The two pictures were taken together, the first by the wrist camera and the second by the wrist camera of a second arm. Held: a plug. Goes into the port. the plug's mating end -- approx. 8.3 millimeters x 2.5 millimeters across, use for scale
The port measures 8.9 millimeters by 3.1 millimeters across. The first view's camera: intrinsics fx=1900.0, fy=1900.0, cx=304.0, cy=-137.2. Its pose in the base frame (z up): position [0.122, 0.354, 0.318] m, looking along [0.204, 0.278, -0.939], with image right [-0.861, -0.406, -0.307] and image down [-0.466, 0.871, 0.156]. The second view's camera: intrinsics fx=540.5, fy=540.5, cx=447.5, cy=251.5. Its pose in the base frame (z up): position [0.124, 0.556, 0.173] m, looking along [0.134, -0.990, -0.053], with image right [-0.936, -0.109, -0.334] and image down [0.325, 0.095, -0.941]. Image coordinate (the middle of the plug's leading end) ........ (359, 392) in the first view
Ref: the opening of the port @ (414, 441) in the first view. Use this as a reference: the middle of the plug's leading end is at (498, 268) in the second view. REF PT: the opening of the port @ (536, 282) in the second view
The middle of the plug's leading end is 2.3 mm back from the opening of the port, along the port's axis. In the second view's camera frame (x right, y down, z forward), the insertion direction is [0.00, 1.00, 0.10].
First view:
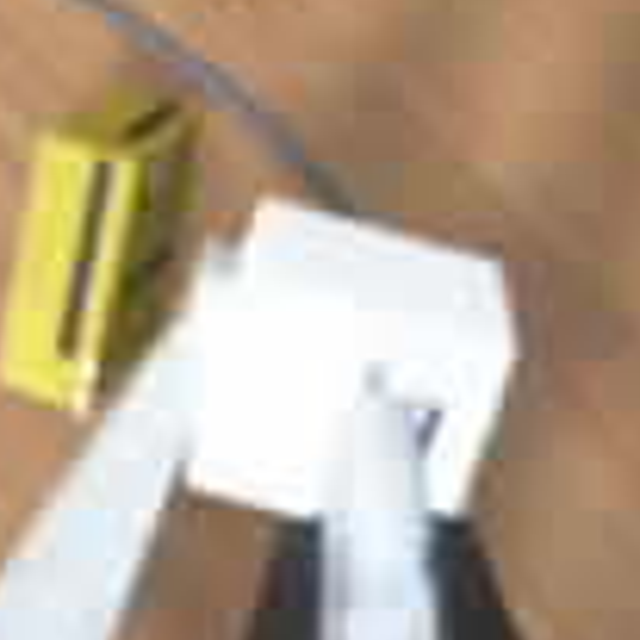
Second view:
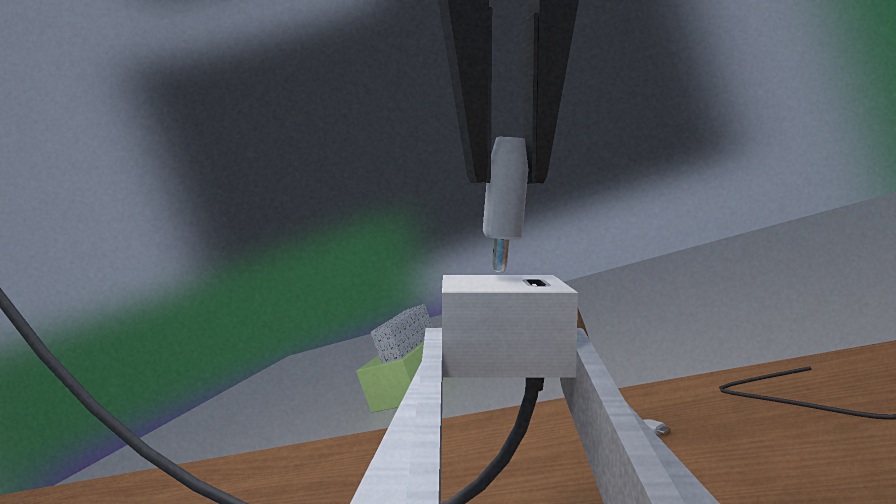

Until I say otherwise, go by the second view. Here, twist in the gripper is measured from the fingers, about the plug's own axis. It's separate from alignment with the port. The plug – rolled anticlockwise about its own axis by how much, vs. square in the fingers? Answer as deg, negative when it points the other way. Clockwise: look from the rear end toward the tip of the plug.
-17
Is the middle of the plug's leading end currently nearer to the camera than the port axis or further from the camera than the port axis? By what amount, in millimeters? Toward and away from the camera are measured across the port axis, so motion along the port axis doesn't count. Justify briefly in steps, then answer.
The second view: tip at (498, 268), port at (536, 282)
The first view: tip at (359, 392), port at (414, 441)
Let g be the gap along the axis, d the offset away from the second view's camera, and s the offset to the right in the second view
s ≈ -7.7 mm
In the second view it looks 2.8 mm out along the axis: 0.99 g + 0.15 d + 0.01 s = 2.8
In the first view it looks -4.7 mm out along the axis: 0.57 g - 0.71 d + 0.42 s = -4.7
Solving: g = 2.3 mm, d = 3.9 mm
Final answer: Further, 3.9 mm
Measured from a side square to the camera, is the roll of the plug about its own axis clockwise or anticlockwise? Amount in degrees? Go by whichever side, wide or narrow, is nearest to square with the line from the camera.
Anticlockwise, 7°
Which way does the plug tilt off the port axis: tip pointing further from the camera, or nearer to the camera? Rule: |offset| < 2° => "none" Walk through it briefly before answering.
If it were straight, the plug would be seen about 83° from end-on
It's seen about 80° from end-on
Its rear end leans 83 - 80 = 3° nearer to the camera, so its tip points further from the camera
Final answer: Further
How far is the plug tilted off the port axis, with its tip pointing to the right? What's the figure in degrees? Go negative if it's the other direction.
-4
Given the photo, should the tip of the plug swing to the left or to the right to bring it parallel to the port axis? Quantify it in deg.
Right, 4°
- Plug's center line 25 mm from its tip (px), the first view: (382, 591)
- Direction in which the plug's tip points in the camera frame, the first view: [-0.05, -0.38, 0.92]
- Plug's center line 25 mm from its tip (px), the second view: (509, 147)
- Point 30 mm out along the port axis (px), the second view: (538, 131)
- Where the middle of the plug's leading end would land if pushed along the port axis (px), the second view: (498, 279)
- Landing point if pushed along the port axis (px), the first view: (359, 378)
